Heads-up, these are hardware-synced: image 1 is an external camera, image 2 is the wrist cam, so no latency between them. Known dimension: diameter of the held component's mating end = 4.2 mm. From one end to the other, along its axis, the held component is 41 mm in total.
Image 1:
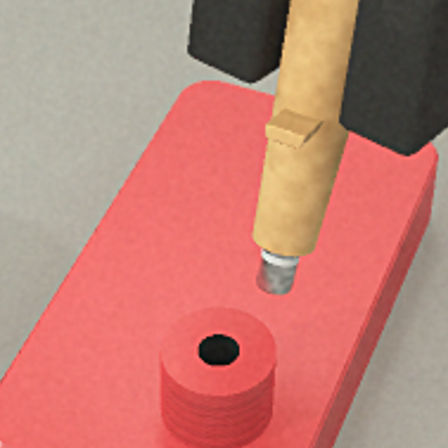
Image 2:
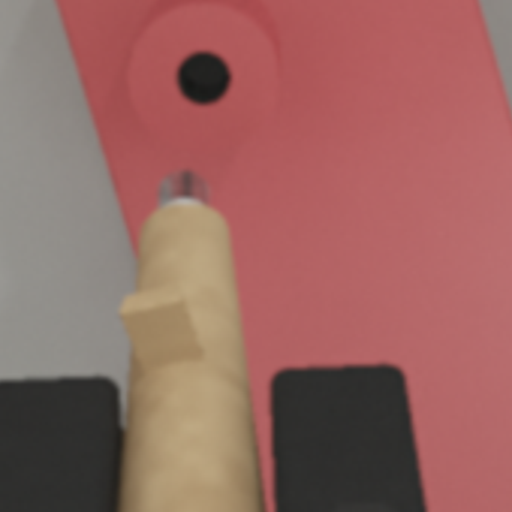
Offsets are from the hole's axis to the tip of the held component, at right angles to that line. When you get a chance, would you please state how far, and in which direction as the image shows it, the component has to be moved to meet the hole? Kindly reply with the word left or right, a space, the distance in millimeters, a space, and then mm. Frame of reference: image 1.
left 5.7 mm

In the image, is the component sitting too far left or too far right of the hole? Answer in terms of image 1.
Right

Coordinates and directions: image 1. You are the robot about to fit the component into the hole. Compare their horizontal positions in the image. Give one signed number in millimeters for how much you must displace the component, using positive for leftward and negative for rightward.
+5.7 mm

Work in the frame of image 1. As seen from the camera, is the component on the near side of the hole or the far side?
far

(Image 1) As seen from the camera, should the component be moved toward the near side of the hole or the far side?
near

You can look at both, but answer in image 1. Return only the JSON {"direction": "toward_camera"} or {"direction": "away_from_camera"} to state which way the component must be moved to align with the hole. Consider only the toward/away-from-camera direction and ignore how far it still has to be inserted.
{"direction": "toward_camera"}

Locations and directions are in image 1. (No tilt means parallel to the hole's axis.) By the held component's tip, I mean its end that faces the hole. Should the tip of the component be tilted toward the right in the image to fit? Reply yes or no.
yes

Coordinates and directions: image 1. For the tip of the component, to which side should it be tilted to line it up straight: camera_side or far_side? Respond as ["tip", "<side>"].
["tip", "far_side"]
